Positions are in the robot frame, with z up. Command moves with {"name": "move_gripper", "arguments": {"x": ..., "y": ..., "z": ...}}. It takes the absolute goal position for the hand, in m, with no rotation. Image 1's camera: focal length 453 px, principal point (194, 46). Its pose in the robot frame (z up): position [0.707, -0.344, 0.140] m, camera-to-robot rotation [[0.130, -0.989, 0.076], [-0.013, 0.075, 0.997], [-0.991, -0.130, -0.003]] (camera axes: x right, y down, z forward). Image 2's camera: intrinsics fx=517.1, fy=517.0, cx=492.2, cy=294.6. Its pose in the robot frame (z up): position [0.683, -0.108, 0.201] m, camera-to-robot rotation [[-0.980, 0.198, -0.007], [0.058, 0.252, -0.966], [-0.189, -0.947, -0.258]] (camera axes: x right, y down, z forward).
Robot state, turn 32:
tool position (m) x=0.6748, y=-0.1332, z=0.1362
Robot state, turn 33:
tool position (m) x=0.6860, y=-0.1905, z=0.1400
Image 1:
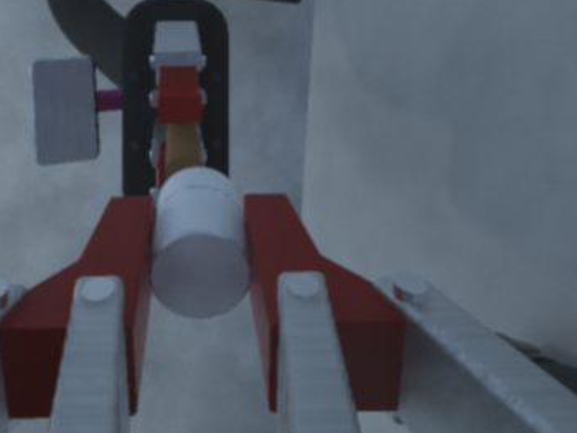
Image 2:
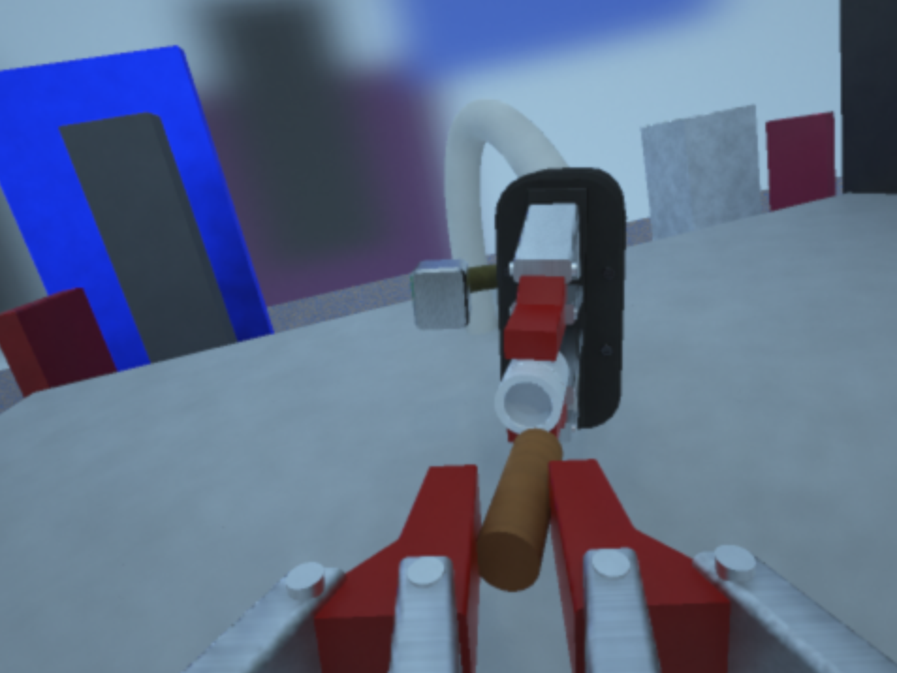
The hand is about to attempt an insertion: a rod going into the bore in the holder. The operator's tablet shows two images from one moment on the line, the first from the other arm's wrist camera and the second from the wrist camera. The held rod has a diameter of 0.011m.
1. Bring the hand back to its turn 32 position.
{"name": "move_gripper", "arguments": {"x": 0.6748, "y": -0.1332, "z": 0.1362}}
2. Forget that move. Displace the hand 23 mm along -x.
{"name": "move_gripper", "arguments": {"x": 0.6630, "y": -0.1905, "z": 0.1400}}
